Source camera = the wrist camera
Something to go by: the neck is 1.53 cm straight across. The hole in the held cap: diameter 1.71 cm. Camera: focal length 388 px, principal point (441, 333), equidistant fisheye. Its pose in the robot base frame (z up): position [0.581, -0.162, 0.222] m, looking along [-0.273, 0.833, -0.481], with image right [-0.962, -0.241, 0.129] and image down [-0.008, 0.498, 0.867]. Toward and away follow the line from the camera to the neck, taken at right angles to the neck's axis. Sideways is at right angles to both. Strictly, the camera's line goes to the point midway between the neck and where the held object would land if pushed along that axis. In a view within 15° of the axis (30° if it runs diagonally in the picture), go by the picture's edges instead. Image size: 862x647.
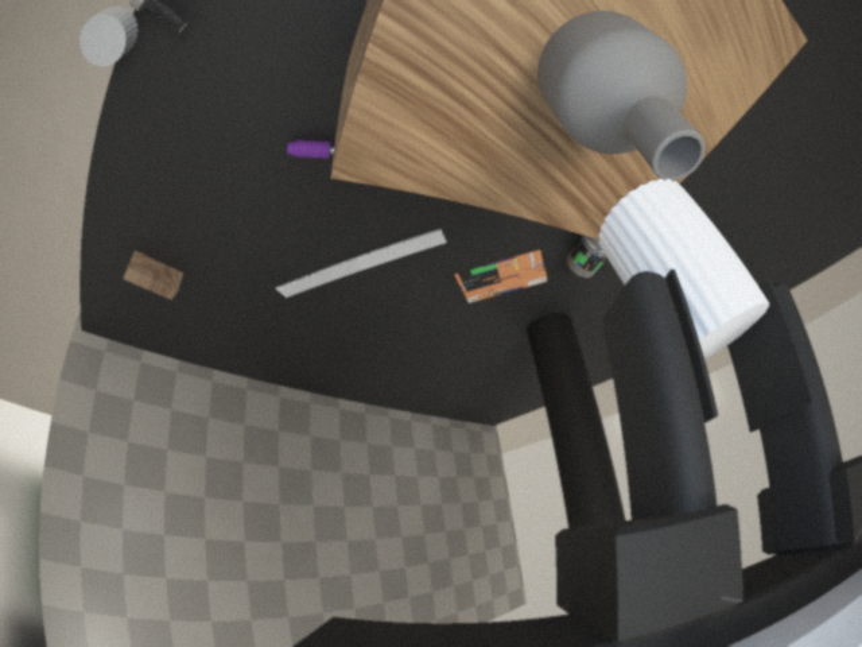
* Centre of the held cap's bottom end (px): (642, 219)
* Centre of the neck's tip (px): (680, 157)
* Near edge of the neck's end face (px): (668, 138)
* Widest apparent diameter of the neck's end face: 60 px
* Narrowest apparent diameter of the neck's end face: 42 px
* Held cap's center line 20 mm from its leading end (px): (695, 294)
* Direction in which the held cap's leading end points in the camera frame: [-0.28, -0.83, 0.48]
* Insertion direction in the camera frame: [-0.13, -0.87, 0.48]
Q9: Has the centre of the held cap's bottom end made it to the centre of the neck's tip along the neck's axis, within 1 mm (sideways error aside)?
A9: No
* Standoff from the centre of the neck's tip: 12.0 mm
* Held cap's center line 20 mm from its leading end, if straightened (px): (683, 297)
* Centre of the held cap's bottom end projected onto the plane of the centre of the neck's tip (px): (620, 182)
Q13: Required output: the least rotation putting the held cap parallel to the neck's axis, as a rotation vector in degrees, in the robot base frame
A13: [-3, 8, 0]
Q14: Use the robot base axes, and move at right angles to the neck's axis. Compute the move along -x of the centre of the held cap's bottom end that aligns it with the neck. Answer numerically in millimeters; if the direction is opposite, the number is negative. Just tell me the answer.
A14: +11.2
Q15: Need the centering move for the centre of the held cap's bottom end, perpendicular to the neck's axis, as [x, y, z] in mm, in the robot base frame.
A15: [-11.2, -12.0, 0.0]
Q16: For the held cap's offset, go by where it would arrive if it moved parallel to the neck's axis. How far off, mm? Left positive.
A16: 15.7 mm
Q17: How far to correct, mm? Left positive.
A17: -15.7 mm
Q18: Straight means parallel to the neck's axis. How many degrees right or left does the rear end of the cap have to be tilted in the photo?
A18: 6° left.
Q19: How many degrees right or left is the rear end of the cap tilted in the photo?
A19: 6° right.
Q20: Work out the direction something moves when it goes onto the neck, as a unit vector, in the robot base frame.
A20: [0.00, 0.00, -1.00]
